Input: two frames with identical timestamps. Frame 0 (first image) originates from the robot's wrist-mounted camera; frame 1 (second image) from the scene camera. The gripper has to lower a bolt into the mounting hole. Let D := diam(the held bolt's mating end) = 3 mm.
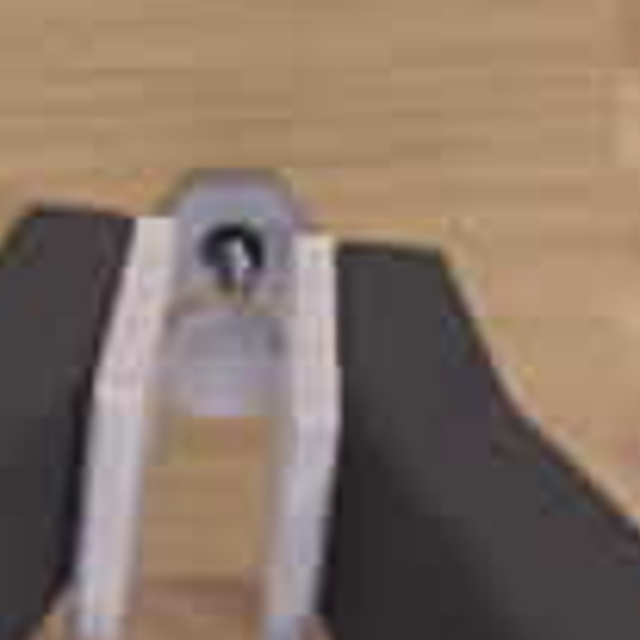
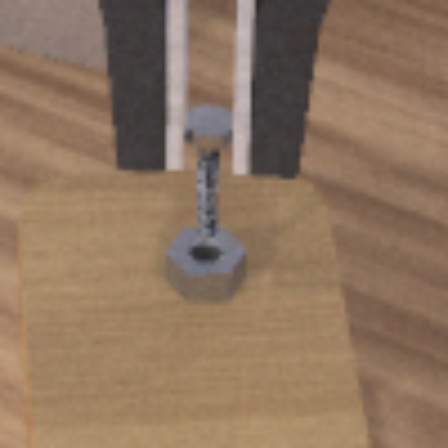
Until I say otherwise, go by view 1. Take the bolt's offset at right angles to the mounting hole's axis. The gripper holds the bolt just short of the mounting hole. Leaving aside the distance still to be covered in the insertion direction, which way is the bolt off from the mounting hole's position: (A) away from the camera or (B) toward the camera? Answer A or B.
B

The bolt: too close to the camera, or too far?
Too close
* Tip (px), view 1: (232, 262)
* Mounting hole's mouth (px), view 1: (232, 259)
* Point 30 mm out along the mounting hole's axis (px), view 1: (216, 401)
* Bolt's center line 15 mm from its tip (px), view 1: (224, 328)
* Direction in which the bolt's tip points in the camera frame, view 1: [0.03, -0.15, 0.99]
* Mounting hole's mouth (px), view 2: (206, 250)
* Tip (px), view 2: (206, 235)
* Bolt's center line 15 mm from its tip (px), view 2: (208, 155)
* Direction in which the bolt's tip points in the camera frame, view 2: [0.05, 0.80, 0.59]
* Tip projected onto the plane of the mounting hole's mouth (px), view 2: (206, 254)
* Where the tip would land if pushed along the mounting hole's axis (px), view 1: (233, 247)

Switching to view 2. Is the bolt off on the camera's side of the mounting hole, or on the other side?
the camera's side

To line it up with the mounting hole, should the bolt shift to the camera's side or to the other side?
the other side
